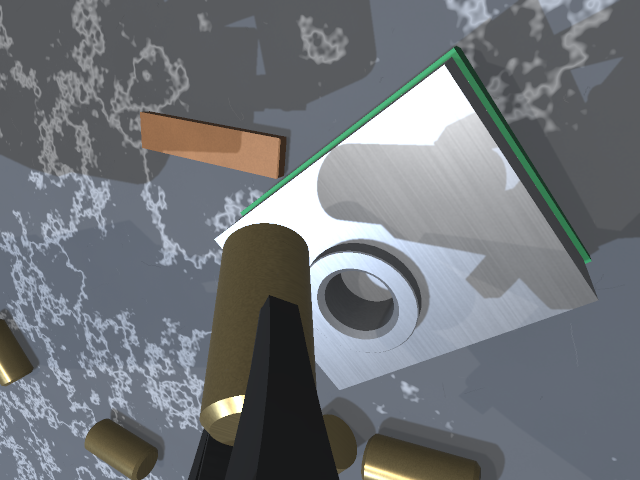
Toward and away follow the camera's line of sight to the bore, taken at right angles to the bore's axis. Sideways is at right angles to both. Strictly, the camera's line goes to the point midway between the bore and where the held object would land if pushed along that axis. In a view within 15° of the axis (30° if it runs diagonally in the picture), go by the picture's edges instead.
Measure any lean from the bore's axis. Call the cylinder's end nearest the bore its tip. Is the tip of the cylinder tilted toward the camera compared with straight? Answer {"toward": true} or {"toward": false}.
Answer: {"toward": true}
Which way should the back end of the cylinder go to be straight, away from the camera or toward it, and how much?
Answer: Toward the camera, 6 degrees.
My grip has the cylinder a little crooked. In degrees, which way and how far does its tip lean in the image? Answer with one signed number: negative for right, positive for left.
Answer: 28°
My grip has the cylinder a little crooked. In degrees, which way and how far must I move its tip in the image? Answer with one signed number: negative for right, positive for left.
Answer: -28°
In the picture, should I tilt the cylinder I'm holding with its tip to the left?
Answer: No
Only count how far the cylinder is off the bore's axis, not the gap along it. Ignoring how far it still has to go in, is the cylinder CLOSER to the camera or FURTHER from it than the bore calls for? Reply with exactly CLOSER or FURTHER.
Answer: CLOSER
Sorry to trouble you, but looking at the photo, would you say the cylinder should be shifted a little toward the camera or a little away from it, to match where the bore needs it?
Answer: away
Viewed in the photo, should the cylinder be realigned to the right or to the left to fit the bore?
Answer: Right
